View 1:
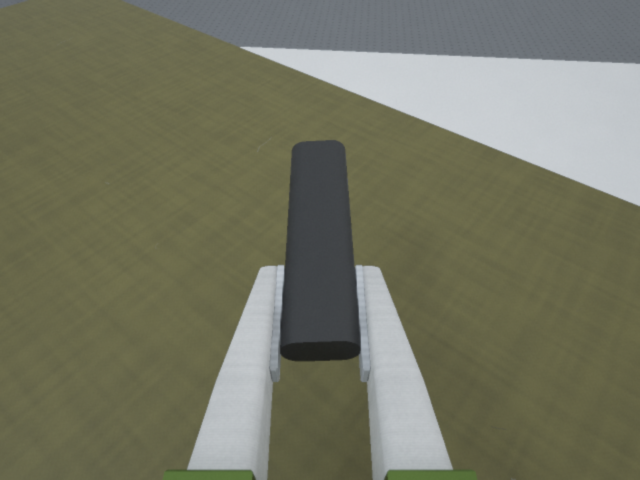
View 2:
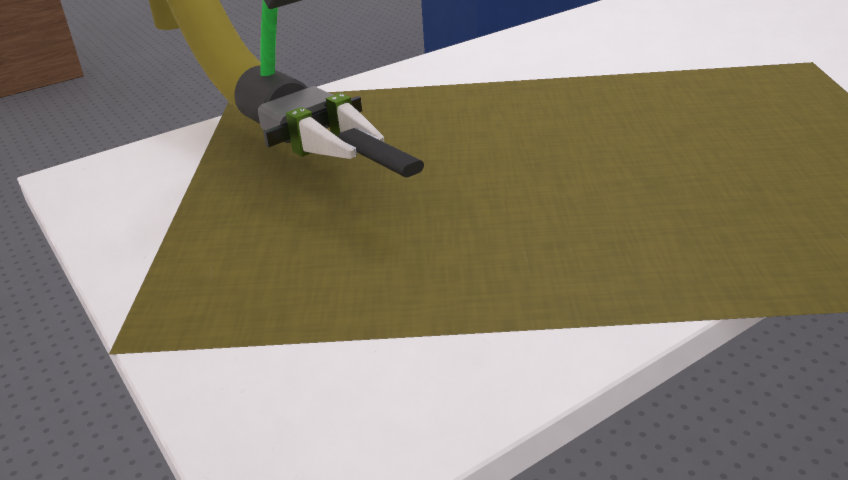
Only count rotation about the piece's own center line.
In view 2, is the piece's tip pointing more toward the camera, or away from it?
Toward
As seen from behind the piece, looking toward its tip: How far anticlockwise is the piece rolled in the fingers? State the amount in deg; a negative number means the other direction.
3
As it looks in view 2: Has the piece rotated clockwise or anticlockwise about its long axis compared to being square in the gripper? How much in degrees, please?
3 degrees clockwise
